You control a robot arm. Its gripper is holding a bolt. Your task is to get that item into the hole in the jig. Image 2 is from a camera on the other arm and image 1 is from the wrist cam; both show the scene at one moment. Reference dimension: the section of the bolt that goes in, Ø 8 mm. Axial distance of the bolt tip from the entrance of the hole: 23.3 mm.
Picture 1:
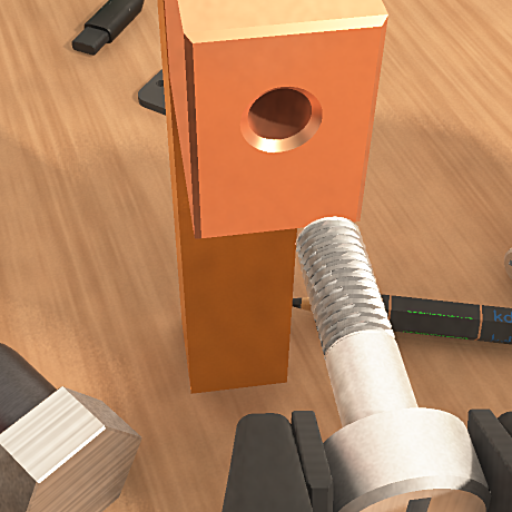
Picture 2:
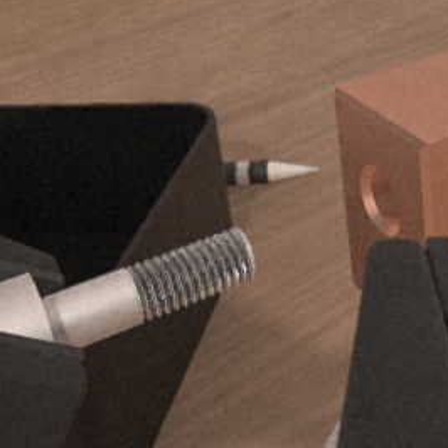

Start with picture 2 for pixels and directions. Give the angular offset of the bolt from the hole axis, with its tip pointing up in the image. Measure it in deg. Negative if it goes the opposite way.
0
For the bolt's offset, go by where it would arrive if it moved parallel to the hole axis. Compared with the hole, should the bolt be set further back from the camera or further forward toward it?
Further back
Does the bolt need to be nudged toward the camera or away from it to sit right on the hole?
Away from it
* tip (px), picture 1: [327, 238]
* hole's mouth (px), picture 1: [281, 120]
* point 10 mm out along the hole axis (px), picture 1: [295, 169]
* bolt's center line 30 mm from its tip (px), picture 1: [393, 463]
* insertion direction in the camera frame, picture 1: [-0.13, -0.71, 0.69]
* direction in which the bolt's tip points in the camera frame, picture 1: [-0.13, -0.71, 0.69]
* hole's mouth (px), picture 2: [379, 200]
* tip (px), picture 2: [245, 252]
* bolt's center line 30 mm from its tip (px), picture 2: [35, 332]
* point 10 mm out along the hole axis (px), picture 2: [322, 222]
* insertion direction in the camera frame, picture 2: [0.87, -0.25, 0.43]
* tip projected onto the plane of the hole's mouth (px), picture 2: [383, 200]
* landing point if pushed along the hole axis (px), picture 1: [290, 115]
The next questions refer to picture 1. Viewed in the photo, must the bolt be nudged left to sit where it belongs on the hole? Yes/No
Yes
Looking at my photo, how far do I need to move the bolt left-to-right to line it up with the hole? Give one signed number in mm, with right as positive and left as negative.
-1.4 mm
